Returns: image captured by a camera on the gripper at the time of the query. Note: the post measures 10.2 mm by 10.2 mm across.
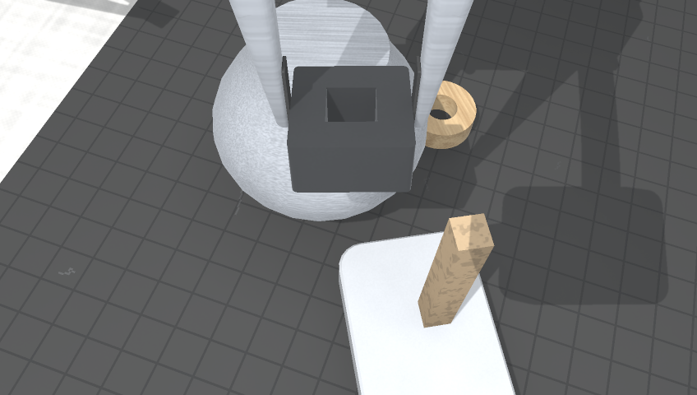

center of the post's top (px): [471, 231]
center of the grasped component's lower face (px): [351, 150]
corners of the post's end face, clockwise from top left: [449, 218], [484, 213], [494, 245], [458, 250]
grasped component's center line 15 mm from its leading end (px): [351, 110]
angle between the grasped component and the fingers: 8°
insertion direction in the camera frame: [-0.04, 0.50, 0.87]
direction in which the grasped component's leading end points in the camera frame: [0.00, 0.64, 0.77]
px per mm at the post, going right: 3.6
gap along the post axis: 0.51 cm

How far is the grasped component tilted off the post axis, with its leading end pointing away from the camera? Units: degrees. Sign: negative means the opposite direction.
-9

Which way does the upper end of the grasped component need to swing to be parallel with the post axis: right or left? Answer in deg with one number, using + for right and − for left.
+5

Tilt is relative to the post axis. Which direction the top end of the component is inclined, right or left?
It is inclined to the left.

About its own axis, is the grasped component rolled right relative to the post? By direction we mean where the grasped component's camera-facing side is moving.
no

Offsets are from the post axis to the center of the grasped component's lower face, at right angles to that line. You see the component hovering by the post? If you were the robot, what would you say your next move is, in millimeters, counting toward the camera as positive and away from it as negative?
+13.9 mm
